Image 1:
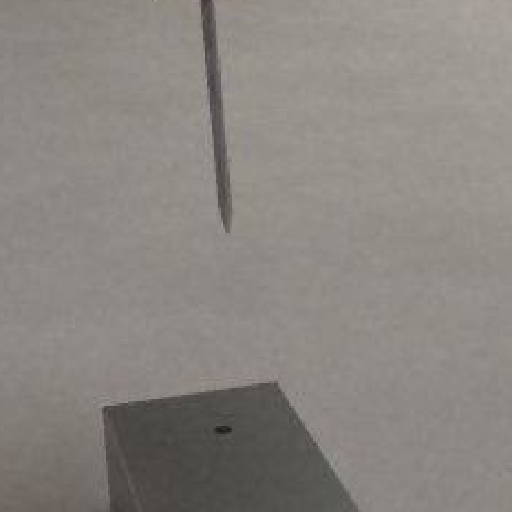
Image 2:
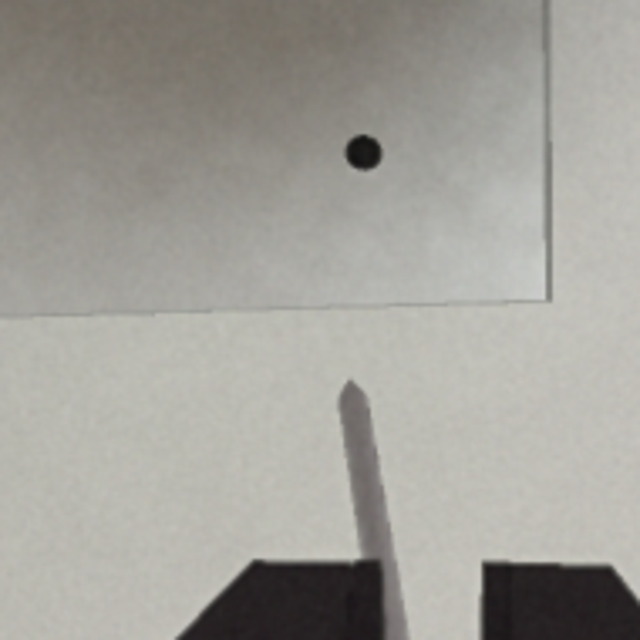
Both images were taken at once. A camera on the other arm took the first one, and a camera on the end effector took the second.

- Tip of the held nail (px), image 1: [227, 233]
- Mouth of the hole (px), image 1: [223, 430]
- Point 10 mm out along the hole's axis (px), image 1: [221, 379]
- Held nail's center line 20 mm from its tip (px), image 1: [216, 109]
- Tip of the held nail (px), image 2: [349, 380]
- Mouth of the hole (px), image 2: [363, 153]
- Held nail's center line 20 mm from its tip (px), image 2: [372, 523]
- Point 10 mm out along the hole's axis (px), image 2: [359, 201]
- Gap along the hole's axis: 3.63 cm
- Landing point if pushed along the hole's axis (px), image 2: [365, 177]
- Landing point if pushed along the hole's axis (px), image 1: [235, 428]
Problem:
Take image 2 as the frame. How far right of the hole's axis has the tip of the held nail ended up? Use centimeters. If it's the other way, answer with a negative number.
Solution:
0.04
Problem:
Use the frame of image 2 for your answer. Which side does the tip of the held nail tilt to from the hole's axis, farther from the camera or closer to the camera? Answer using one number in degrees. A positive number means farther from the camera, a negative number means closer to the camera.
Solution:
2
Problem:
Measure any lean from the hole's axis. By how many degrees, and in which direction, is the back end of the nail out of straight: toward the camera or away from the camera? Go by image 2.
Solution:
2°, toward the camera
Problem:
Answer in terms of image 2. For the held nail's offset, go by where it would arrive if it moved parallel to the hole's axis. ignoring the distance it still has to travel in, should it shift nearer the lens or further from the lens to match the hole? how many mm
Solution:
nearer the lens, 2.1 mm
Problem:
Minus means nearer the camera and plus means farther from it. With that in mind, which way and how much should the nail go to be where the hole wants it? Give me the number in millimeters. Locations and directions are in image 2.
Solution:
-2.1 mm
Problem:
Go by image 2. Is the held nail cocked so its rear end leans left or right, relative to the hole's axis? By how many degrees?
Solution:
6 degrees right
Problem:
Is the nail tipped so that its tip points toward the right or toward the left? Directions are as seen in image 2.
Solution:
Its tip points toward the left.
